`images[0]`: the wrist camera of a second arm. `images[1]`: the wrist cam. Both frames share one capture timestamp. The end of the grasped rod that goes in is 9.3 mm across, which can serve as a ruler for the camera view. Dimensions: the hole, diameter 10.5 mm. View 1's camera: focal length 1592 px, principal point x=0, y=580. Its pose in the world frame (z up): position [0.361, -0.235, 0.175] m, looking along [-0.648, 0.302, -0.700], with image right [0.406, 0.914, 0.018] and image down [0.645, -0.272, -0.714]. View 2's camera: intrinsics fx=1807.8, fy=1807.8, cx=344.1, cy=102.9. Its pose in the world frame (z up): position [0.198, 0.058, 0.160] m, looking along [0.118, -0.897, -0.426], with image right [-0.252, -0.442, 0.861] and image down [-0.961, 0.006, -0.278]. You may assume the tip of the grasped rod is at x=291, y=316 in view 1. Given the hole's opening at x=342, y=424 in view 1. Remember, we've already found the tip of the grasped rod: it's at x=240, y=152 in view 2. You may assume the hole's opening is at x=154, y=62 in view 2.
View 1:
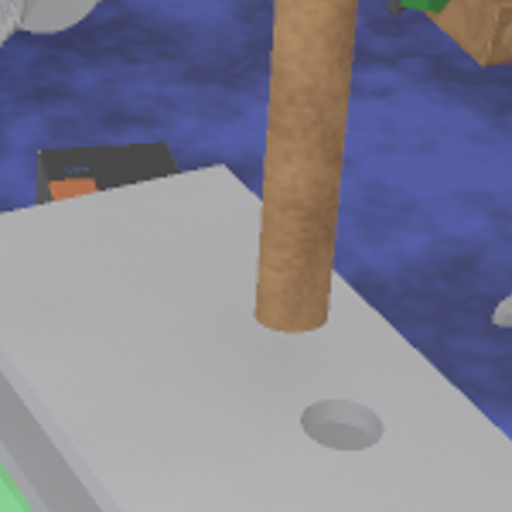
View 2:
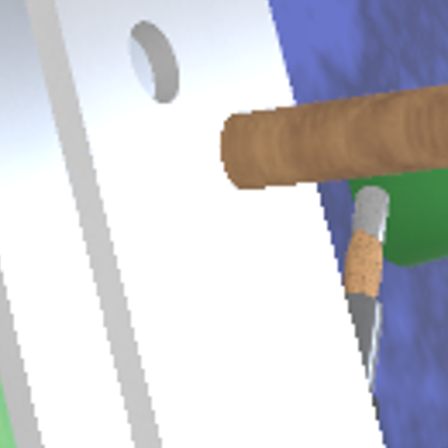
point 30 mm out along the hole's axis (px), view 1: x=386, y=218
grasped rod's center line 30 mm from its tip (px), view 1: x=309, y=85
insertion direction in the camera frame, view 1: [-0.02, 0.71, 0.70]
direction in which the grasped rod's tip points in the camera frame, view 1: [0.03, 0.81, 0.58]
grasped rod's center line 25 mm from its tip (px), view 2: x=430, y=128
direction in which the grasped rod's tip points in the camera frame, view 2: [-0.88, 0.12, 0.45]
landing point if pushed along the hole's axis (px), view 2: x=184, y=169
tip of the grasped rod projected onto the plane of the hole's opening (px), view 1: x=282, y=366

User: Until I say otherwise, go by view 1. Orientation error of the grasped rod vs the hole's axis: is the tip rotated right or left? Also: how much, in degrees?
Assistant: right, 5.0°

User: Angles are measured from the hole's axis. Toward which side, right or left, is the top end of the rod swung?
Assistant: left

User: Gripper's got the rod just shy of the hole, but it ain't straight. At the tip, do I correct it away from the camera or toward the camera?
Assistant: Away

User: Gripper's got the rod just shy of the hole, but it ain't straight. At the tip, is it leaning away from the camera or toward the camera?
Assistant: Toward

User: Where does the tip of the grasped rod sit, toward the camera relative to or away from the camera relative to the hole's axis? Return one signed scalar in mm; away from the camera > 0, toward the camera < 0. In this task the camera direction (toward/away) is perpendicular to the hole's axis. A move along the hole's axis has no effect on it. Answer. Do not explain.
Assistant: 10.2

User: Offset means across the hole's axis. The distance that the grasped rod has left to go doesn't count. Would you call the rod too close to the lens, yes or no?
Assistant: No

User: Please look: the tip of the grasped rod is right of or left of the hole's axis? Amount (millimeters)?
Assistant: left, 9.0 mm

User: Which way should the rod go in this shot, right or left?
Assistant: It should go right.
